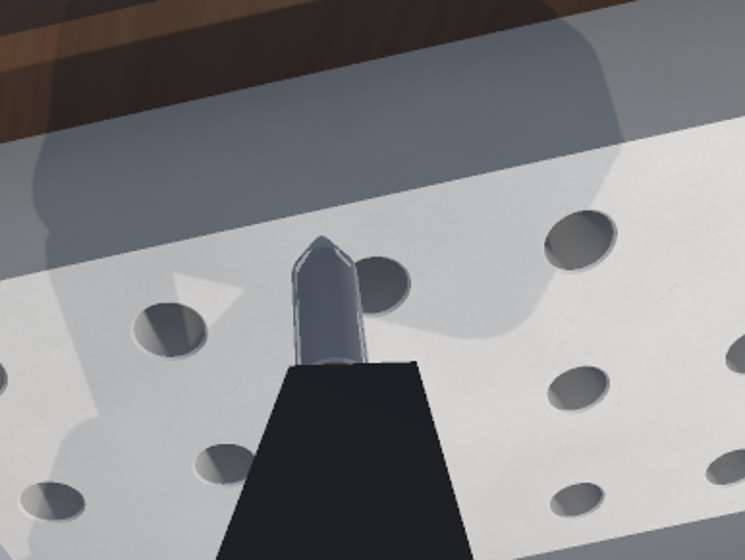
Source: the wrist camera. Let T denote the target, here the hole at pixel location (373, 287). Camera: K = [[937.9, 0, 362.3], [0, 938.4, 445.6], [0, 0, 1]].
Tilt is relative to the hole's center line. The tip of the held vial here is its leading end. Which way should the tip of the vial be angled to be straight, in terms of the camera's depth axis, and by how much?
Toward the camera, 2°
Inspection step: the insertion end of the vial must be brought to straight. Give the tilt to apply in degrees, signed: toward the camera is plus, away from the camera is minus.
2°
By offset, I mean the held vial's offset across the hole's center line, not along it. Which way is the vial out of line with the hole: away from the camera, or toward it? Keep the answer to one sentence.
It is out of line toward the camera.
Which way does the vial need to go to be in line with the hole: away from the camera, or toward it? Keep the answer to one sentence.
It needs to go away from the camera.
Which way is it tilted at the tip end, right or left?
right
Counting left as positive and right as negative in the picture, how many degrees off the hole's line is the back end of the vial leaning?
3°
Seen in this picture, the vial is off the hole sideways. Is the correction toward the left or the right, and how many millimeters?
Toward the right, 5.8 mm
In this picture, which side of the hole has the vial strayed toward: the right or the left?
It has strayed toward the left.
